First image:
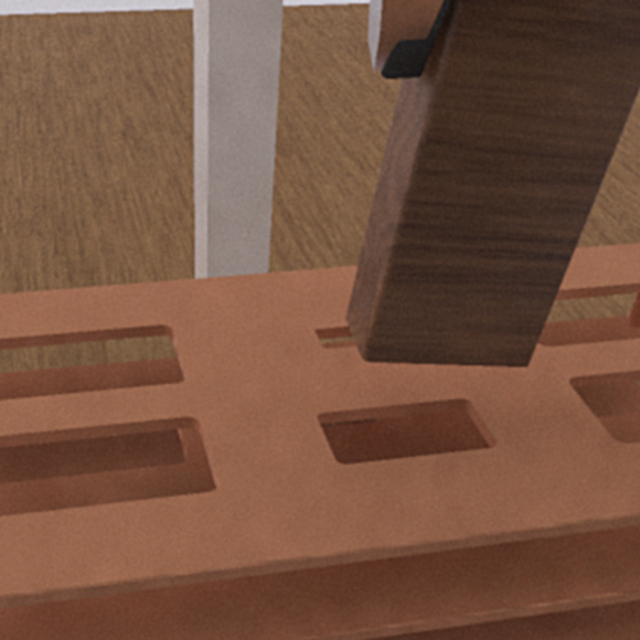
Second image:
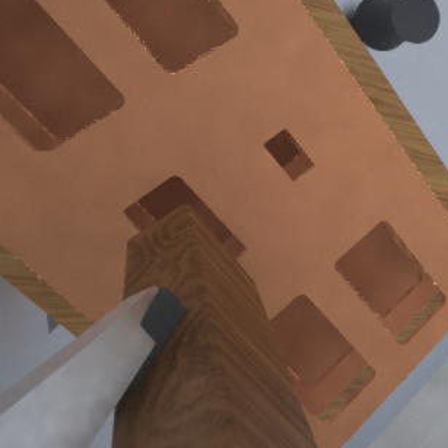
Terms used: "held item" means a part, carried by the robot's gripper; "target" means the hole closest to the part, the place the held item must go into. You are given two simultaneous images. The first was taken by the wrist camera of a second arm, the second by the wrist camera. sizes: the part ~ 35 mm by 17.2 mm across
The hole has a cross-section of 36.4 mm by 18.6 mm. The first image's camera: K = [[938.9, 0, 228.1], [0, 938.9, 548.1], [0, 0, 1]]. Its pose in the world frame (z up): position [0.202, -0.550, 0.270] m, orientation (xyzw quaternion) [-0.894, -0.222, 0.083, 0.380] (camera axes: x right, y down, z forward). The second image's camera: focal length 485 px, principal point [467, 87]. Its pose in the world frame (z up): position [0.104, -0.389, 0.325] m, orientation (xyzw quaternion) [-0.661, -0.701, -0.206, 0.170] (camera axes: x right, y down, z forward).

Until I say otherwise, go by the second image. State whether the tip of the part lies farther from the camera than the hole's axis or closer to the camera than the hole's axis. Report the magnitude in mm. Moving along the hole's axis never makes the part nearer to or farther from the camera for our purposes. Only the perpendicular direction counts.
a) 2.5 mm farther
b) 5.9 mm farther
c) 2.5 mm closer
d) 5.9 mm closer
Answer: a
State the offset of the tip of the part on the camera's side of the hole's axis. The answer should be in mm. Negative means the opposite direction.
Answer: -2.5
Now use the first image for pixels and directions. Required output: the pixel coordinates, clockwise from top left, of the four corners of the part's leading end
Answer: [343, 315], [501, 322], [530, 367], [363, 362]
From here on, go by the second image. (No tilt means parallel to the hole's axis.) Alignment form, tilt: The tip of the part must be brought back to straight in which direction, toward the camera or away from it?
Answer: The tip must be brought back 5° away from the camera.
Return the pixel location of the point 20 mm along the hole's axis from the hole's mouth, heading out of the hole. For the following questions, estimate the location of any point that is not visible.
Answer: [189, 254]
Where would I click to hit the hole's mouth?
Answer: [188, 233]
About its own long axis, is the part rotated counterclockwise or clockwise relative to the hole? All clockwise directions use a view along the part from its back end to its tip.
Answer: clockwise
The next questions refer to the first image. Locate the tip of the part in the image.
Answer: [436, 341]
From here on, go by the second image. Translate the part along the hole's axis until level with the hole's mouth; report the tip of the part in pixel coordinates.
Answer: [193, 239]
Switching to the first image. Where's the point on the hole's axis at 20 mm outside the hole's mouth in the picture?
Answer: [420, 351]
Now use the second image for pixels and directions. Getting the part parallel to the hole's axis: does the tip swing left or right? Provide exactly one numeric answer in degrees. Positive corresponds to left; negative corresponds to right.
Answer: -2
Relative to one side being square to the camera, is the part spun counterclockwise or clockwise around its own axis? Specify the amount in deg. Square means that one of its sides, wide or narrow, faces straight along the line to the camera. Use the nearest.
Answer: 24° counterclockwise
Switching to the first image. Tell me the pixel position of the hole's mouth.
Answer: [406, 429]
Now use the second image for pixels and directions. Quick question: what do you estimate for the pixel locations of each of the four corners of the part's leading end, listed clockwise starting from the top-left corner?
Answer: [124, 242], [186, 201], [256, 284], [203, 324]
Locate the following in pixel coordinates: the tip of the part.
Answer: [195, 264]
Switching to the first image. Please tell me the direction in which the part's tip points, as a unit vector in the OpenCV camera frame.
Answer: [-0.12, 0.72, 0.69]
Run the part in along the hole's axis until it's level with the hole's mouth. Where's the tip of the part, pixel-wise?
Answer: [418, 429]
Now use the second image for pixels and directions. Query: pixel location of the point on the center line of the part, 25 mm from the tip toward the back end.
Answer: [203, 310]
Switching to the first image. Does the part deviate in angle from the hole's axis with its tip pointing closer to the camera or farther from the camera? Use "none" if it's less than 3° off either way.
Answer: none
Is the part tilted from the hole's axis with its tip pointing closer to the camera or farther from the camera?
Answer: closer
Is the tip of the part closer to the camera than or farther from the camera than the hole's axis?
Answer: farther
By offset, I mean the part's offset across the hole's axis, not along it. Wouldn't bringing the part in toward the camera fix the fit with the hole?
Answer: Yes
